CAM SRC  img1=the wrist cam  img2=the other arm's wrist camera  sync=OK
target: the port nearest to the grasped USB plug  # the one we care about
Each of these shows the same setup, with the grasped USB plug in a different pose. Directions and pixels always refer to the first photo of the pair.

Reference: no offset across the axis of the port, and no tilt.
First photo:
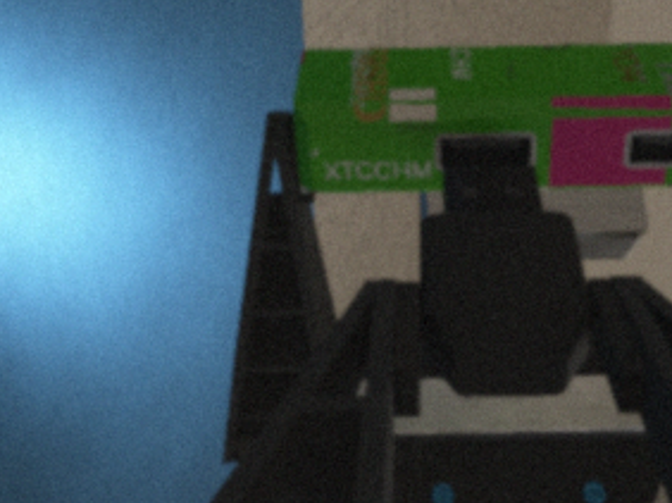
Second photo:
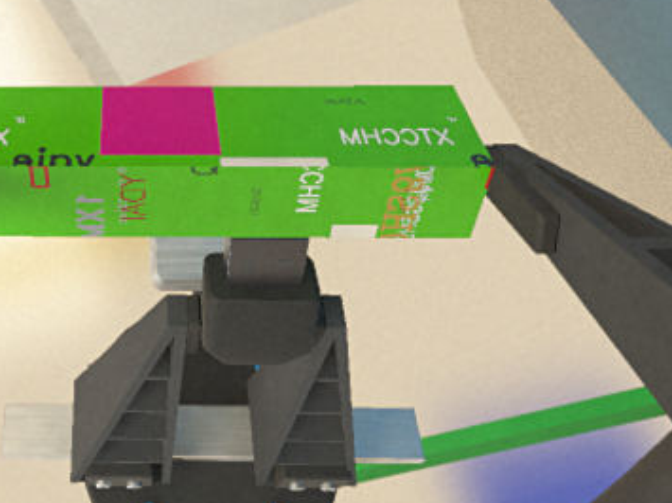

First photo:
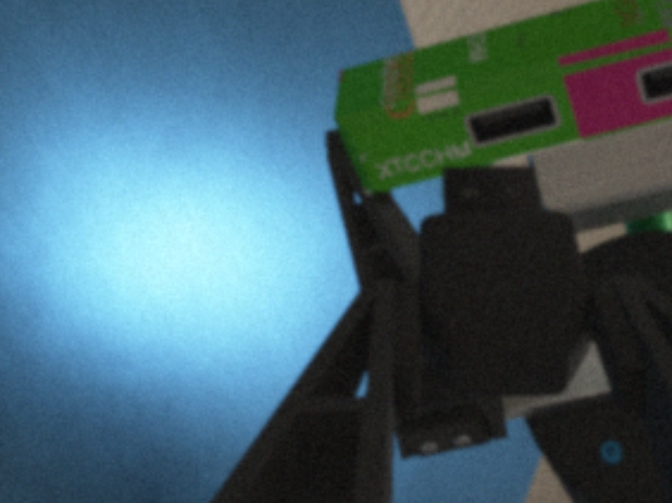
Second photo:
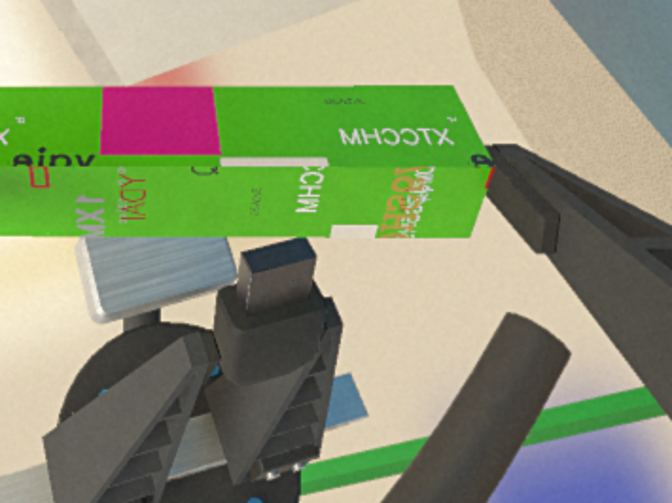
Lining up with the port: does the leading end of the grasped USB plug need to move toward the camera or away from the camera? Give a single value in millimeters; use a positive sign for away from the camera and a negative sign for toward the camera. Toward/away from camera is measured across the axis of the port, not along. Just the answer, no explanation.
3.6
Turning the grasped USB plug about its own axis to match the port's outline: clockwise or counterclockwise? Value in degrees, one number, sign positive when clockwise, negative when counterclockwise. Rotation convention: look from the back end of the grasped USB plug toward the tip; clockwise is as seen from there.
-16.7
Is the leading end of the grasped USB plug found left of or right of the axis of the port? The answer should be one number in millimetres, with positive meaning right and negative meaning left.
-4.2
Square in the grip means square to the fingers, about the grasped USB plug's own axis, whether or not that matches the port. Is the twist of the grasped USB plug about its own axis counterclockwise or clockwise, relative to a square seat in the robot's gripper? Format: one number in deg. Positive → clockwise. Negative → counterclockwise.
0.0

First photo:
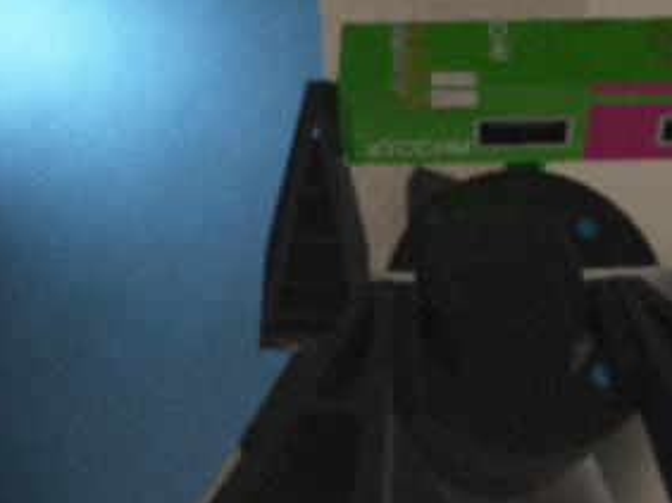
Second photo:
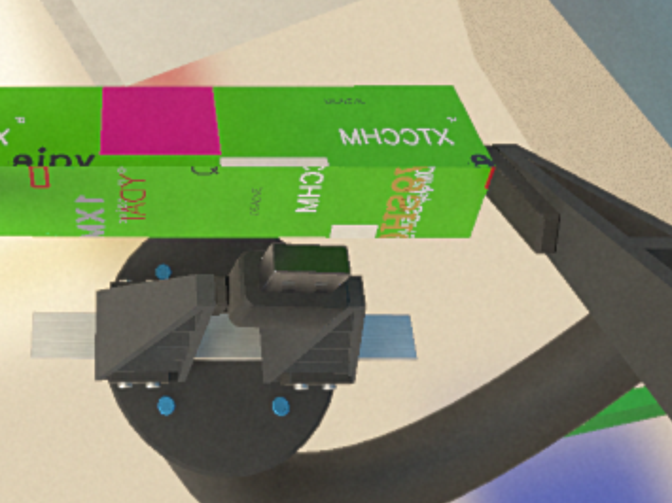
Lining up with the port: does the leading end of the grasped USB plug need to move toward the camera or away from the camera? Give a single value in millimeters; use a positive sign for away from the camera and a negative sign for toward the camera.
-0.4
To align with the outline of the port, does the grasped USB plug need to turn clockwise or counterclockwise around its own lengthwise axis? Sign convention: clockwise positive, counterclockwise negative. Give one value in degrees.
0.0
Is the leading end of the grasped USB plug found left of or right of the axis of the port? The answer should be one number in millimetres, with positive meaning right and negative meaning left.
-7.2
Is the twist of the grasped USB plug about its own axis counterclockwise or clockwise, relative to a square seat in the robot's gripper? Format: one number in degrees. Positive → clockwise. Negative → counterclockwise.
-0.6

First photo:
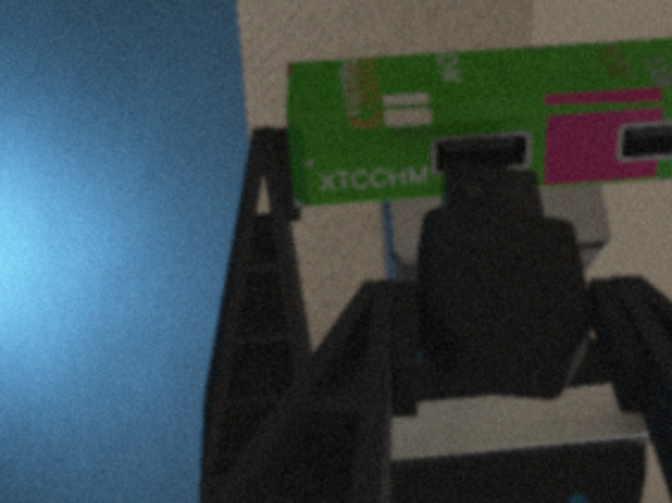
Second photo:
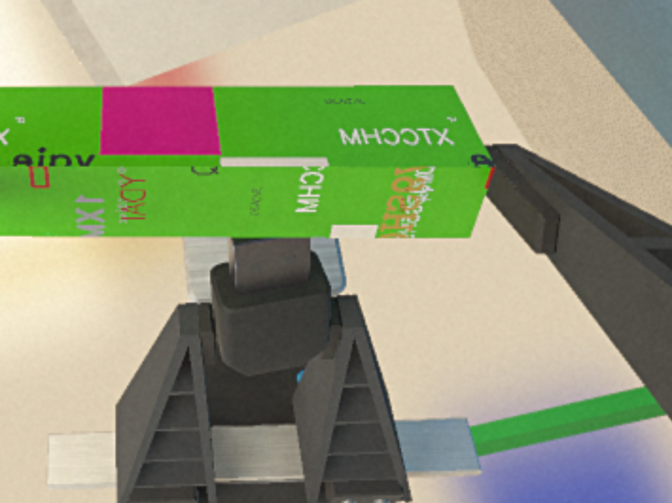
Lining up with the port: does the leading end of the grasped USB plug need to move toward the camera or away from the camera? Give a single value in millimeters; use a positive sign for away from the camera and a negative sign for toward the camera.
0.0
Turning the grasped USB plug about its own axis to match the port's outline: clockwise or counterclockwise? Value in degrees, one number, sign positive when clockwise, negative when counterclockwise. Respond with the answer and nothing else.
-8.5
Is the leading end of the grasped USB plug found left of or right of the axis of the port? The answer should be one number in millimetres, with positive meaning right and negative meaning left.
0.0
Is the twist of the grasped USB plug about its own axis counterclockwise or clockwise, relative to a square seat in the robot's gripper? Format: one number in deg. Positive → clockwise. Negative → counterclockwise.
8.5
